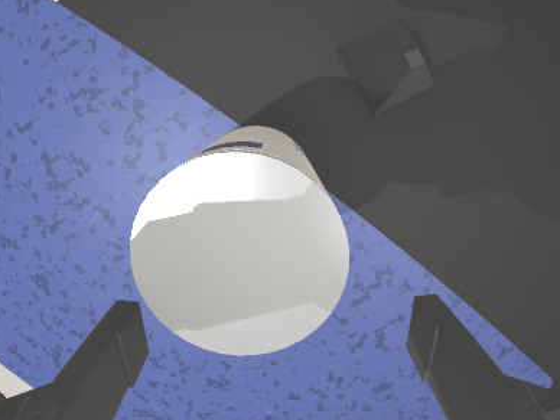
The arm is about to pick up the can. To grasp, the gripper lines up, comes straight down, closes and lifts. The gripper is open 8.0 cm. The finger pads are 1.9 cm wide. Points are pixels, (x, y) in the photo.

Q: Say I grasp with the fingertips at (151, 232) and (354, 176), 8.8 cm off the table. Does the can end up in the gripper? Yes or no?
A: Yes
